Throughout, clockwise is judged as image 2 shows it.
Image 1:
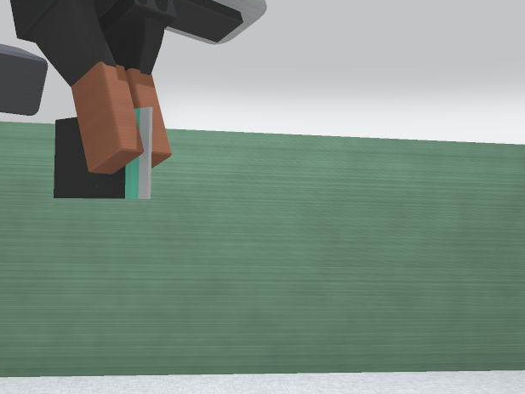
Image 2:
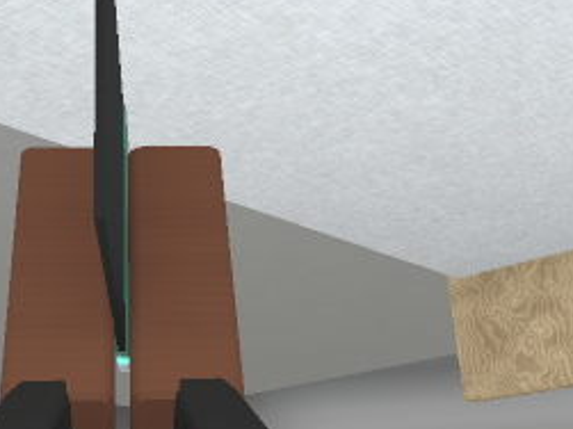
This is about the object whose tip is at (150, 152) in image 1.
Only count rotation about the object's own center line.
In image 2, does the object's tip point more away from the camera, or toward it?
Away
